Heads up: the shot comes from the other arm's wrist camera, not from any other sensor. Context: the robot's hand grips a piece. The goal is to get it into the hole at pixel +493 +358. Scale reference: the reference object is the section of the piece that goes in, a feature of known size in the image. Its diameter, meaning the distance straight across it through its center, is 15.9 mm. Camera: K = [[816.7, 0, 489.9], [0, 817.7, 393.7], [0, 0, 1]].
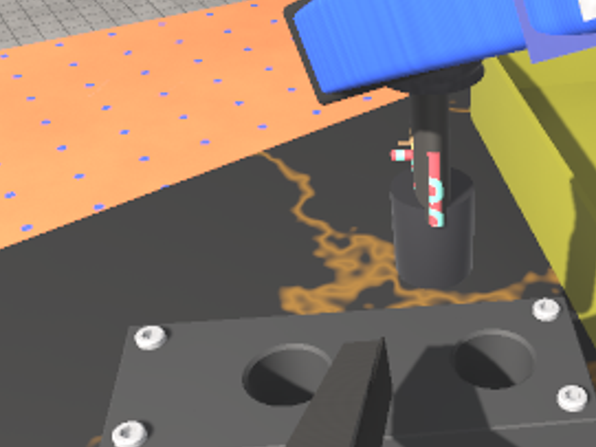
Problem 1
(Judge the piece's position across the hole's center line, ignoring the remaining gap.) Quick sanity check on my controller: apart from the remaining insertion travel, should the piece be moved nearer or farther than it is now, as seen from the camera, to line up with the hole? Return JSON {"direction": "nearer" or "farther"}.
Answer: {"direction": "nearer"}
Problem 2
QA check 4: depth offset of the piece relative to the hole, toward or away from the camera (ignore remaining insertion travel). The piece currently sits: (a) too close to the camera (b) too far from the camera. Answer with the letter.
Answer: b
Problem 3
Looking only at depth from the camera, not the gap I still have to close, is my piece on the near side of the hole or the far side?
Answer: It's on the far side.
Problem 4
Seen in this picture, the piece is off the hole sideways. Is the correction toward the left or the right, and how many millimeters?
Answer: Toward the right, 12.5 mm
